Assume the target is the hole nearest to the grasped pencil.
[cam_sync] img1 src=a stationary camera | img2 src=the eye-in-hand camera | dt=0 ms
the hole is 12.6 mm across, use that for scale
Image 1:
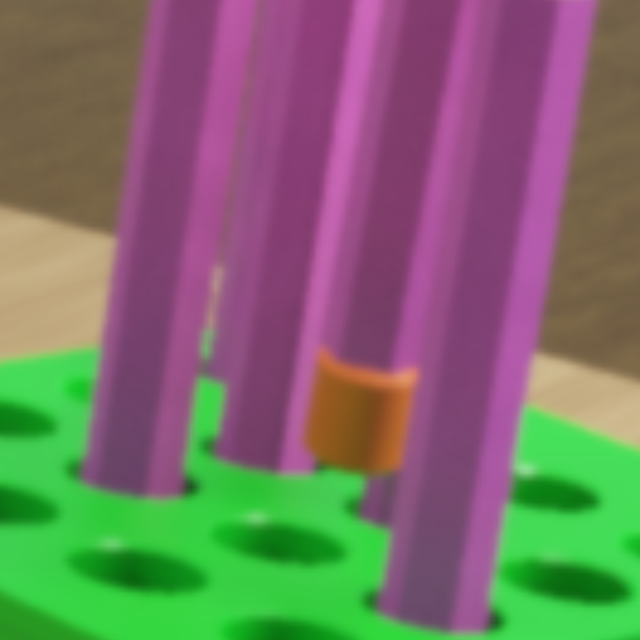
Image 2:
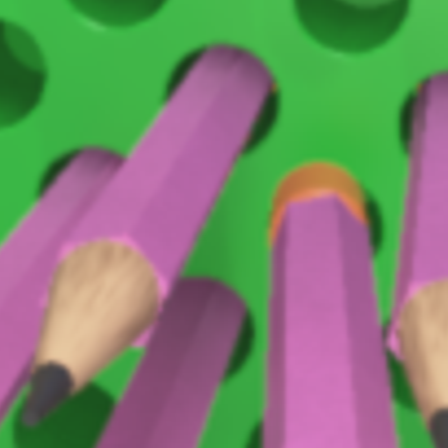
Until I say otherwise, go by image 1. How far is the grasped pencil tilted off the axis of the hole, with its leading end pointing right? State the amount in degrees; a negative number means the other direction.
-1.1
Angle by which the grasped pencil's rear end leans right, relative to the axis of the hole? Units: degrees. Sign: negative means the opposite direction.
1.1
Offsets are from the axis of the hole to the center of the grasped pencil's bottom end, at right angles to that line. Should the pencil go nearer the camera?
Yes
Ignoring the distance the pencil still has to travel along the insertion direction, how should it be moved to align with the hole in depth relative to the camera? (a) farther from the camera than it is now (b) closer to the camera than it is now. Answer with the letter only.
b
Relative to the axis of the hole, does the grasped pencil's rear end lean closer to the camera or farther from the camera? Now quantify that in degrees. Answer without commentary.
6.1 deg closer
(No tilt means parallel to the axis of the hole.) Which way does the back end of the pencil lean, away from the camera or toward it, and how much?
Toward the camera, 6.1 degrees.
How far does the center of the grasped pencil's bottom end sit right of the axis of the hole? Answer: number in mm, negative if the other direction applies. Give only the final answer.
5.4
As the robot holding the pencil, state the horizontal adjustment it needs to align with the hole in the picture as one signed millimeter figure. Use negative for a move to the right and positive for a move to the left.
+5.4 mm
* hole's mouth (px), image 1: [278, 540]
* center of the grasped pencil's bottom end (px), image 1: [352, 458]
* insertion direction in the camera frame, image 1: [-0.12, 0.96, 0.26]
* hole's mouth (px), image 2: [325, 231]
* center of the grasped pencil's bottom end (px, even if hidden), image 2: [317, 205]
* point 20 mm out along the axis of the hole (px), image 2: [308, 300]
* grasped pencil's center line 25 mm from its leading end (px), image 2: [322, 296]
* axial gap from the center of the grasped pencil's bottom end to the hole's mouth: 8.3 mm
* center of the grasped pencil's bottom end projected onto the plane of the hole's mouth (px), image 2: [324, 181]
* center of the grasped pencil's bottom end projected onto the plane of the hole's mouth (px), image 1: [338, 545]
